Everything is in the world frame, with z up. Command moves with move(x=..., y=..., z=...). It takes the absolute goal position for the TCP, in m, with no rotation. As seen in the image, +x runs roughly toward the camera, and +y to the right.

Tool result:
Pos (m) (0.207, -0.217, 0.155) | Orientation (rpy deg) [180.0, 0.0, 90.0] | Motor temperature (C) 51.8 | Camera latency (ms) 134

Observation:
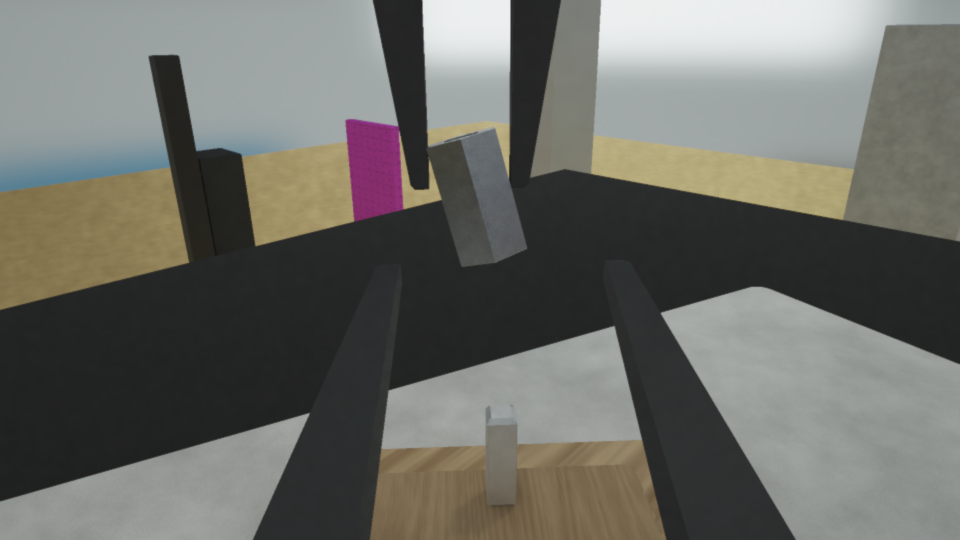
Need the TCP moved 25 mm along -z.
move(x=0.207, y=-0.217, z=0.130)
